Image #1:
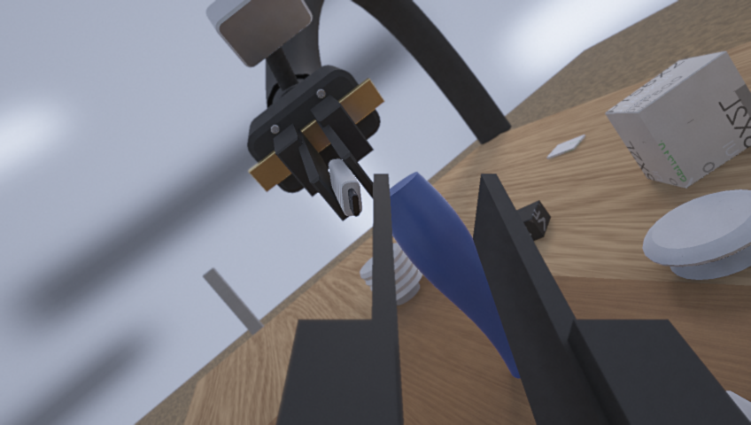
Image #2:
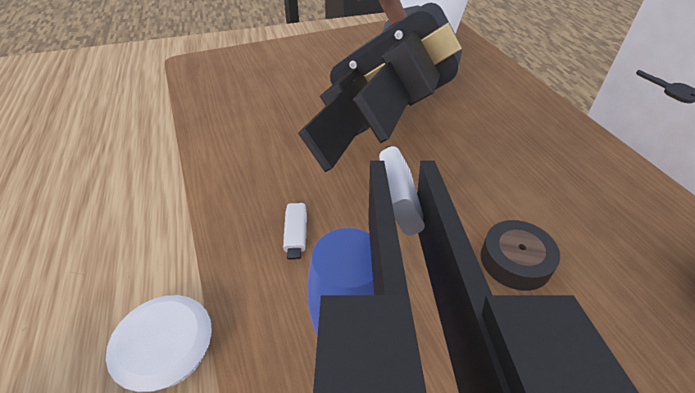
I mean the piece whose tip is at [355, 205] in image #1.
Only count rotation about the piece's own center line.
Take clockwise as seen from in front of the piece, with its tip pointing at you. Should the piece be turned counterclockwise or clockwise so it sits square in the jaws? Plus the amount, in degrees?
counterclockwise, 30 degrees

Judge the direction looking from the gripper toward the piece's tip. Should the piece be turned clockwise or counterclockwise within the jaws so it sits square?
clockwise
